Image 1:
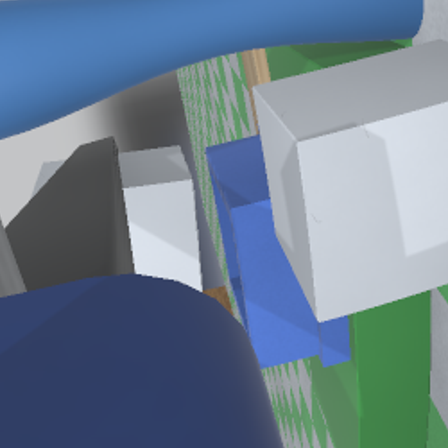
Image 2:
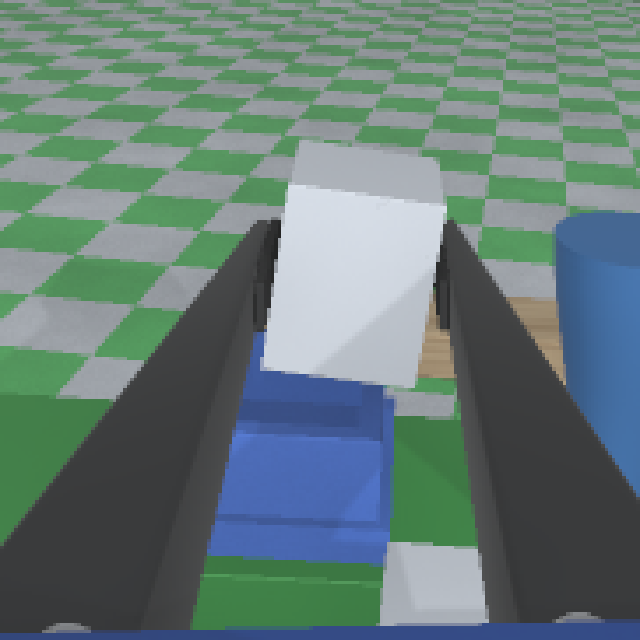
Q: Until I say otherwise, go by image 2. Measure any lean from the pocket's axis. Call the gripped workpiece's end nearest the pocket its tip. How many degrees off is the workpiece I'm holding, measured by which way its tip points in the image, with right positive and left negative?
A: -6°

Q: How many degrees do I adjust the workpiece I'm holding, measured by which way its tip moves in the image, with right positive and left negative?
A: 6°

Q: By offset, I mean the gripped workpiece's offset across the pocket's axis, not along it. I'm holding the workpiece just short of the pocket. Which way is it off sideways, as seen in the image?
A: Right.

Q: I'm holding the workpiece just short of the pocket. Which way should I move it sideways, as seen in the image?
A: Left.

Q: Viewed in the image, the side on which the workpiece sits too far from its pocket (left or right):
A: Right
